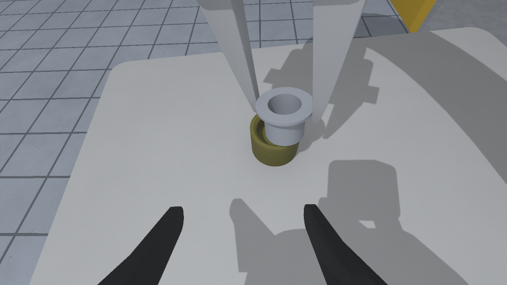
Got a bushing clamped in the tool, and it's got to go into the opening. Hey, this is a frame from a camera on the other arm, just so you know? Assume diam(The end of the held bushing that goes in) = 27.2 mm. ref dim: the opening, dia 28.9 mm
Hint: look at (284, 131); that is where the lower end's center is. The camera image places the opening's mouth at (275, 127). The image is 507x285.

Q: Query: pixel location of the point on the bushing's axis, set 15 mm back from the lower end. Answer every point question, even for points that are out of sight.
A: (284, 115)

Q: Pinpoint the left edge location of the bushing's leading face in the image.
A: (265, 131)

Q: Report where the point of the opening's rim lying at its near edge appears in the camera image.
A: (273, 143)

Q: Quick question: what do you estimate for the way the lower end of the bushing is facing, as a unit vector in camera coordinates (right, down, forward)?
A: [0.11, 0.67, 0.74]

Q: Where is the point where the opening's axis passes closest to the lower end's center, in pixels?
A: (275, 124)

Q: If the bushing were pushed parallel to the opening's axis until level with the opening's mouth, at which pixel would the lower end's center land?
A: (284, 133)

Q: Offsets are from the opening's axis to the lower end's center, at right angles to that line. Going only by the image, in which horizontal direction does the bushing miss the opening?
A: Rightward

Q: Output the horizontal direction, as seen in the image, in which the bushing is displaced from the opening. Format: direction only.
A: right

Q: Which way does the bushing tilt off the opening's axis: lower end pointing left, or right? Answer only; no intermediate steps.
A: Right

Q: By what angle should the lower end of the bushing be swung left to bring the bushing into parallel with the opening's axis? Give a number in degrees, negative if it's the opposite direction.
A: 5

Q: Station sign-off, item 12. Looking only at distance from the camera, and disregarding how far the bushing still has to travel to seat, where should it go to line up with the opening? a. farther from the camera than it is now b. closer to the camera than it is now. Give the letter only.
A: a

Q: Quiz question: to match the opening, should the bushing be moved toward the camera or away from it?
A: Away from it

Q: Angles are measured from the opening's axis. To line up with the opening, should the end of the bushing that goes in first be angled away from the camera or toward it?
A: away

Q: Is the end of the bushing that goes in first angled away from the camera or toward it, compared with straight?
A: toward
